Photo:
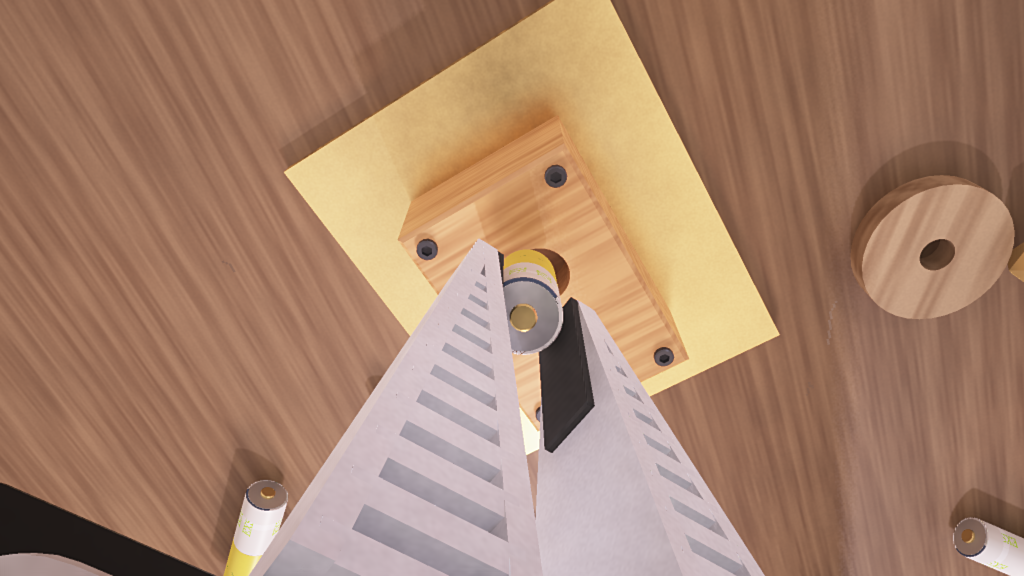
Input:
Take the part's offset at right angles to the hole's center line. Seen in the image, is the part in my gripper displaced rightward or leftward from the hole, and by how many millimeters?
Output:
Leftward, 3 mm

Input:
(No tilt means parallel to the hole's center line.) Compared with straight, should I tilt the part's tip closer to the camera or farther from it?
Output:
Closer to the camera.

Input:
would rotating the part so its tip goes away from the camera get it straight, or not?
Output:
no

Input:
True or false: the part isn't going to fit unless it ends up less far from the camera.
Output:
False

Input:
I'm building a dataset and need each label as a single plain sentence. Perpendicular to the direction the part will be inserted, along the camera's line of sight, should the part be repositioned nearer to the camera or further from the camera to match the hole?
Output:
It should be repositioned further from the camera.

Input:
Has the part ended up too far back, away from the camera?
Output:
No
